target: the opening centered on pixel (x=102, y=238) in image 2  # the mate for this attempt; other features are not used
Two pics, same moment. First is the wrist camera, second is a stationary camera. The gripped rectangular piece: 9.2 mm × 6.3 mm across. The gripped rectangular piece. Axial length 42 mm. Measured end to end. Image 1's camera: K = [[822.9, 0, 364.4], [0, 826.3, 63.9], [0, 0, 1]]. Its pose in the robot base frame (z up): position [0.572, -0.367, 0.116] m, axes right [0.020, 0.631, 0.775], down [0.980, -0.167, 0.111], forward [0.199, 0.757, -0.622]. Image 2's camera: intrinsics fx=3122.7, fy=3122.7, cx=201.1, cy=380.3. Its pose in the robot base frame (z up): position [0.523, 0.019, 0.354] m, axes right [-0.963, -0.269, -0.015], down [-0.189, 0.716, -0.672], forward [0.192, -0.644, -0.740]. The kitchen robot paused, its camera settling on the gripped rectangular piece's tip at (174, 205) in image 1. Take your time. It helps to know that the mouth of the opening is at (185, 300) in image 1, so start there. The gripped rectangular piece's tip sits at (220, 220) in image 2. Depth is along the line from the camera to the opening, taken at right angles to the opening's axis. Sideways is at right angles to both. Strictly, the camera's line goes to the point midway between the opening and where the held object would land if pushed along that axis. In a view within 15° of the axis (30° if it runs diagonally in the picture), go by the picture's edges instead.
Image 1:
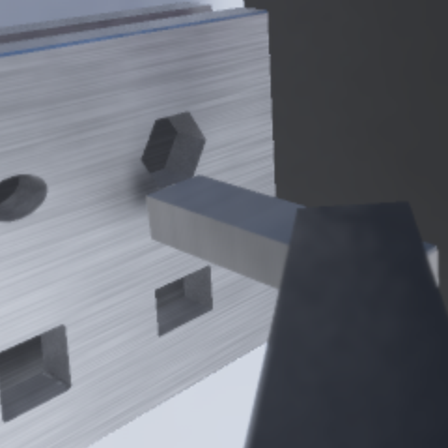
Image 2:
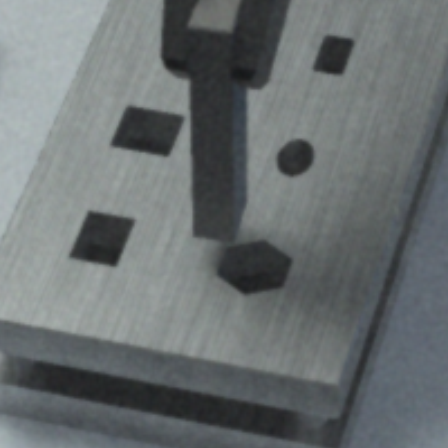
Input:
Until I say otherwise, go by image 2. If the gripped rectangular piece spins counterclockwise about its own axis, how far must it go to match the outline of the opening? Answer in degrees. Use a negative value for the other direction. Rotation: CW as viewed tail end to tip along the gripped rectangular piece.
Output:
-3
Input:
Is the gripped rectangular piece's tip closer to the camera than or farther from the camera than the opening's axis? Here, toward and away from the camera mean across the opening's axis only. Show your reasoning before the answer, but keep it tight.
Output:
Image 2: tip at (220, 220), opening at (102, 238)
Image 1: tip at (174, 205), opening at (185, 300)
Let g be the gap along the axis, d the offset away from image 2's camera, and s the offset to the right in image 2
s ≈ 17.8 mm
In image 2 it looks 1.8 mm out along the axis: 0.71 g + 0.71 d - 0.02 s = 1.8
In image 1 it looks -7.1 mm out along the axis: 0.7 g - 0.39 d - 0.6 s = -7.1
Solving: g = 4.4 mm, d = -1.3 mm
Final answer: closer
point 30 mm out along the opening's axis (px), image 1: (333, 367)
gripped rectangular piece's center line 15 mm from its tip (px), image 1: (247, 230)
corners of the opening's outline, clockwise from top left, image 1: (154, 289), (210, 264), (213, 309), (158, 337)
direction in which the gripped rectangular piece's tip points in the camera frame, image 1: [-0.78, -0.11, 0.62]
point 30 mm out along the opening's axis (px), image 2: (94, 90)
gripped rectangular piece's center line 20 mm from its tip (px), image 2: (219, 122)
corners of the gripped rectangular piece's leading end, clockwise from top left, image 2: (206, 196), (247, 202), (234, 244), (192, 238)
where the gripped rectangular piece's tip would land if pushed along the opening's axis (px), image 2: (220, 241)
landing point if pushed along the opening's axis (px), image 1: (155, 198)
